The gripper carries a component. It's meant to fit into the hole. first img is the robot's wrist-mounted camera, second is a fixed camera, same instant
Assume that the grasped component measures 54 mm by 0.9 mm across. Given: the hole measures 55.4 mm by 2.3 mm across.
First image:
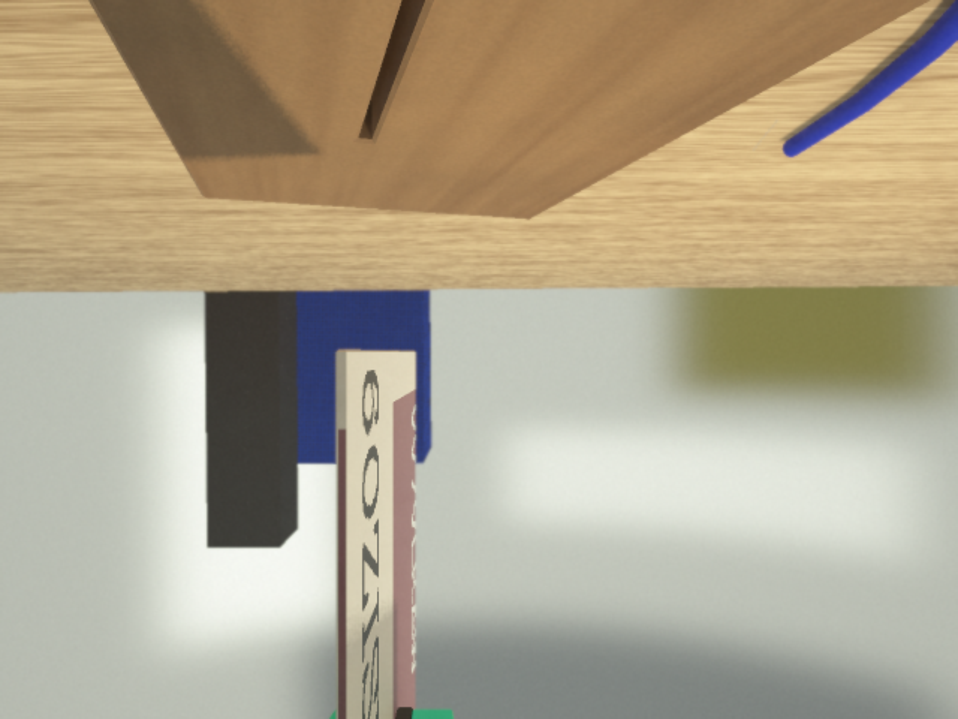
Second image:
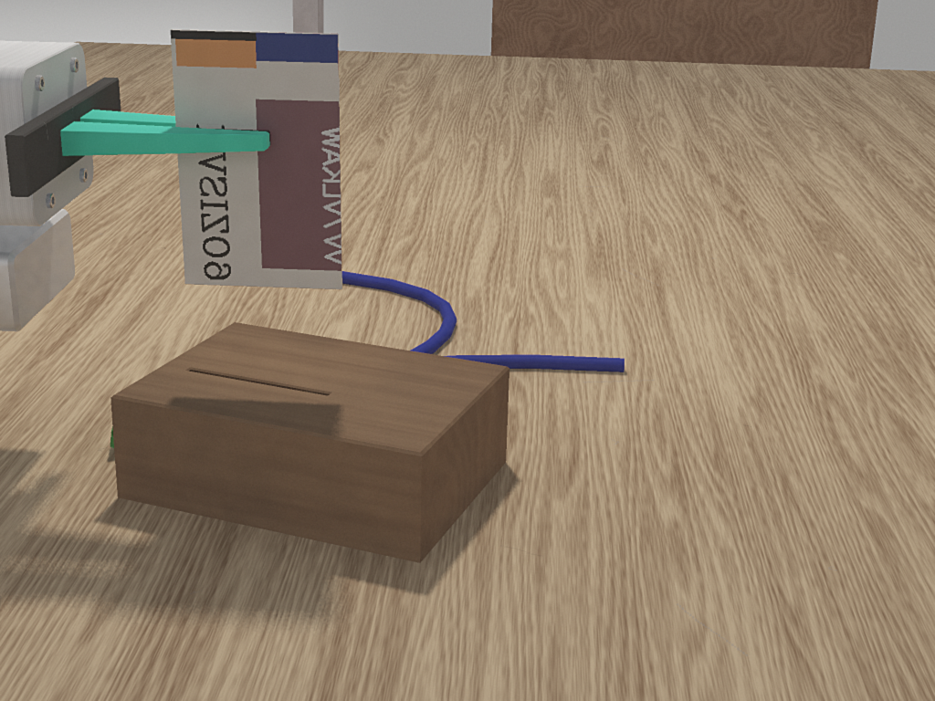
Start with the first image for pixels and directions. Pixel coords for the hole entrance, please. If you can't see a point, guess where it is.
(391, 67)
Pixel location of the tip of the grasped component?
(389, 350)
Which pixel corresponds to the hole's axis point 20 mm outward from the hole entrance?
(393, 227)
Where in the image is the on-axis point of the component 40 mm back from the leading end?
(389, 656)
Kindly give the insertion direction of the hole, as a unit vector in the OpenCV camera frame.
[-0.01, -1.00, -0.01]
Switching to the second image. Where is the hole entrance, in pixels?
(257, 381)
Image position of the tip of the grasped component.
(263, 286)
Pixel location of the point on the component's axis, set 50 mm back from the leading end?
(258, 142)
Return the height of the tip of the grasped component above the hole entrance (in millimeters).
35.4 mm
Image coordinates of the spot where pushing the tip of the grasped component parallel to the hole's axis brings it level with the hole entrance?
(266, 382)
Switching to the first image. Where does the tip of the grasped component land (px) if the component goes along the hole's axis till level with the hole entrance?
(387, 79)
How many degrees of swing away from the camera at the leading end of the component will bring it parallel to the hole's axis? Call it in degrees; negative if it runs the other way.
-0.4
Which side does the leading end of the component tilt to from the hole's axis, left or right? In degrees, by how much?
right, 0.5 deg
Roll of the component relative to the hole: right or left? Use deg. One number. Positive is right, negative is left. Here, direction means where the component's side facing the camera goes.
-17.8
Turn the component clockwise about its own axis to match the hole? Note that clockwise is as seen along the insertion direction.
yes
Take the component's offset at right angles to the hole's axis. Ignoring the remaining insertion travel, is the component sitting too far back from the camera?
Yes.
